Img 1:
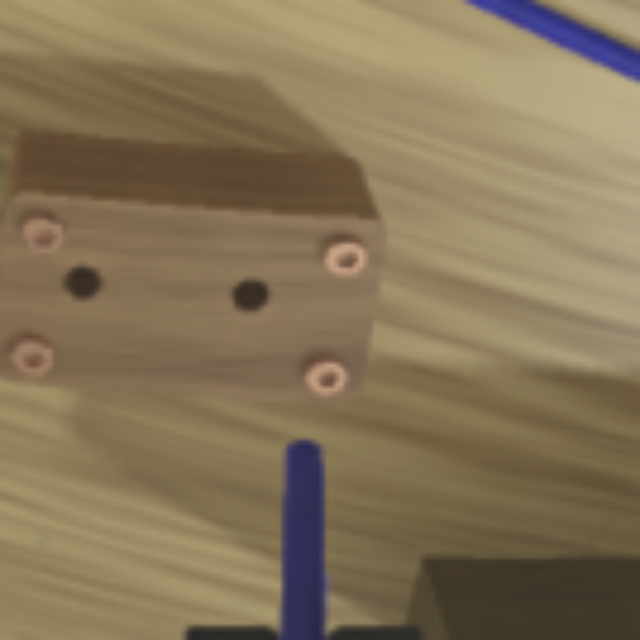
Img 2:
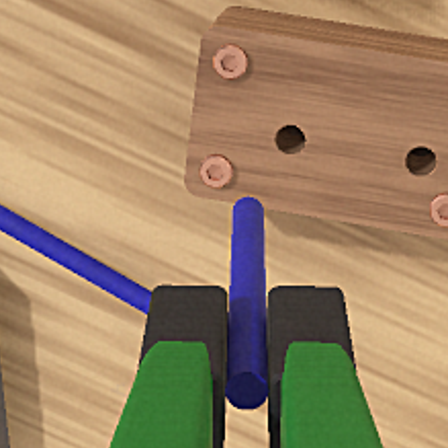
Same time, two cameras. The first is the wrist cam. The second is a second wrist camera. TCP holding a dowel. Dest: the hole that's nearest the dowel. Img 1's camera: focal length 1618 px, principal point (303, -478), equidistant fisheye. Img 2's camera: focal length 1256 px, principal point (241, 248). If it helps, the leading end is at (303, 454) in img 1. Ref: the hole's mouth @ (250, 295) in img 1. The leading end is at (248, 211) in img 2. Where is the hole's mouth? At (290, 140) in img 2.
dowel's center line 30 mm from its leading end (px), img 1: (303, 611)
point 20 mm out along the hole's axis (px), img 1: (265, 371)
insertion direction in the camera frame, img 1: [-0.12, -0.03, 0.99]
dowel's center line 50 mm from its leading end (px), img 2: (247, 376)
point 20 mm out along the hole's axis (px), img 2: (278, 173)
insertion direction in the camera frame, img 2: [0.13, -0.34, 0.93]
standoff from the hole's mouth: 39.3 mm
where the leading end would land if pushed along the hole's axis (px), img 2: (277, 139)
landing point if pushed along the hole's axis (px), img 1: (267, 294)

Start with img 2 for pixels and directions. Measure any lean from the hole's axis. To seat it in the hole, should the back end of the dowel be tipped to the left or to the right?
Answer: left

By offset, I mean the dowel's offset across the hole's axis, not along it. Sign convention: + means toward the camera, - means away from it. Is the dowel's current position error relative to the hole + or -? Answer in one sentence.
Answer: The error is -.

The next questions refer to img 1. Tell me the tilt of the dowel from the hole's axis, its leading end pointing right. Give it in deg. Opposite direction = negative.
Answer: 7

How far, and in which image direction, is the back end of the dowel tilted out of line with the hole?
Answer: 7° to the left

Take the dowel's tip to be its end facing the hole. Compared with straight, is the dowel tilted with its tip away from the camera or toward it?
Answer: It's tilted with its tip away from the camera.
